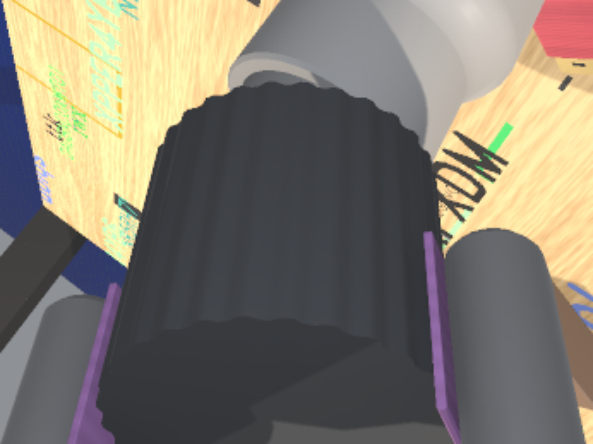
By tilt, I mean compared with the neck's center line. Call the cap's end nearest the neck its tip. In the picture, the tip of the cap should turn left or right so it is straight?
right
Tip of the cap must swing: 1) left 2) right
2
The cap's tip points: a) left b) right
a
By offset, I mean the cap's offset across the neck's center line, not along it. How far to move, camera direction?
4 mm away from the camera.
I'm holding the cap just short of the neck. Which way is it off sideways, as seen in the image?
Right.
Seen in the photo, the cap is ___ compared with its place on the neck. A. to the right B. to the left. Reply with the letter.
A
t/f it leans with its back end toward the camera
true
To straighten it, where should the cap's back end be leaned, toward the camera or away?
It should be leaned away from the camera.
